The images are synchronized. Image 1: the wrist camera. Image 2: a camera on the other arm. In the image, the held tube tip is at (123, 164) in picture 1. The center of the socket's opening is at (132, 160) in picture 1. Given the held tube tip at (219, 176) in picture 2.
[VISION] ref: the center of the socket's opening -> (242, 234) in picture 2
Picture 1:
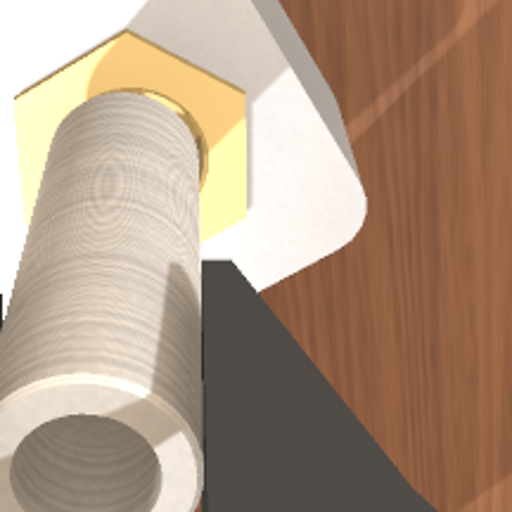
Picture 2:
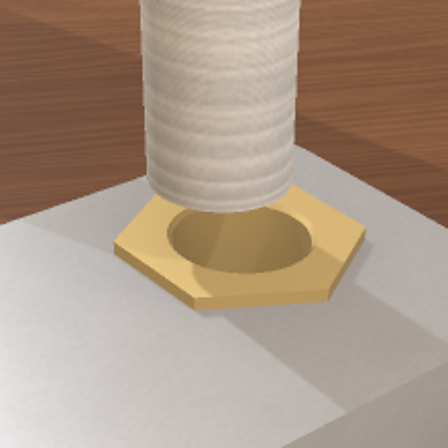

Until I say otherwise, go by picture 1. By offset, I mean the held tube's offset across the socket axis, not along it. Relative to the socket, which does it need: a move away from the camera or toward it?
away
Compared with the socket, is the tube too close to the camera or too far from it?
Too close
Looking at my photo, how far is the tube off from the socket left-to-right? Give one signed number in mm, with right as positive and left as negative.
-1 mm
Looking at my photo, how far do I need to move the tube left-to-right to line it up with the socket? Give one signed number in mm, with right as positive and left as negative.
+1 mm
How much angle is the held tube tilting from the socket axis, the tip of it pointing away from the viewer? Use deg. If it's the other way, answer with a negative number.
0
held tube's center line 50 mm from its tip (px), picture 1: (96, 393)
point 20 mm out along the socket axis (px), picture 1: (125, 229)
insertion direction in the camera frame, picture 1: [0.00, -0.46, 0.89]
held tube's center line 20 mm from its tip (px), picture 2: (220, 11)
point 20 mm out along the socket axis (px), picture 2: (244, 81)
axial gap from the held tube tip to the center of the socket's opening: 8 mm
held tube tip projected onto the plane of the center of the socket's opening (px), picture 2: (219, 237)
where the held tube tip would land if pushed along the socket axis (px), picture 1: (126, 138)
